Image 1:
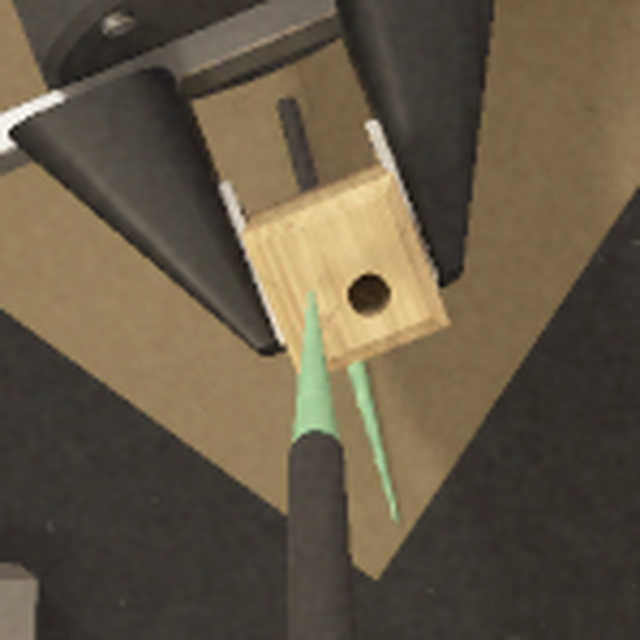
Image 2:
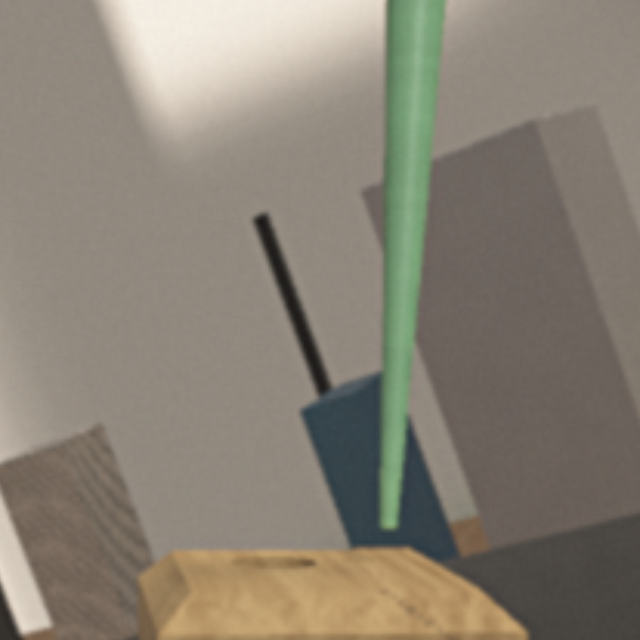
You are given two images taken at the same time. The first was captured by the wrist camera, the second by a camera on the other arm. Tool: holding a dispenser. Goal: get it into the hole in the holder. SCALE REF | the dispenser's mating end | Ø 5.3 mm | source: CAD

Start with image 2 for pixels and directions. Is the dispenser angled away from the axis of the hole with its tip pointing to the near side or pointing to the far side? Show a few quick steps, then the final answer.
If it were straight, the dispenser would be seen about 83° from end-on
It's seen about 96° from end-on
Its back end leans 96 - 83 = 13° to the far side, so its tip points to the near side
So: near side
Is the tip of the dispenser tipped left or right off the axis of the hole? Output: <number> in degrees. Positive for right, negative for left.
-3
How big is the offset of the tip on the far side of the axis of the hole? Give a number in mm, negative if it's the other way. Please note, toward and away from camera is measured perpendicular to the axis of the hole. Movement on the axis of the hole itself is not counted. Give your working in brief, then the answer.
Tip at [388, 527], hole at [273, 562]
Gap along the axis ≈ 2.9 mm
Pushed straight in, it lands at [387, 569]
Its miss has a component of 4.7 px to the near side
Scale that way ≈ 2.17 px/mm
Offset = 4.7 / 2.17 = 2.2 mm
So: -2.2
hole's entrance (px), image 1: [369, 295]
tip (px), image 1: [311, 293]
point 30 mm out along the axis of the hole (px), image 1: [381, 322]
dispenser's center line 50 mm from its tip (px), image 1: [316, 447]
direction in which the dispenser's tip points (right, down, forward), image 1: [-0.02, -0.51, 0.86]
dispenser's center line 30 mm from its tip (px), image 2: [410, 107]
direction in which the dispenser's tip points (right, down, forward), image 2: [-0.08, 0.99, -0.13]
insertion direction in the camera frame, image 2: [0.01, 1.00, 0.09]
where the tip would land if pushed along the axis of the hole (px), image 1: [311, 291]
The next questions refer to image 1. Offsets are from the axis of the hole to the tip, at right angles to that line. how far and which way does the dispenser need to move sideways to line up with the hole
8.1 mm right
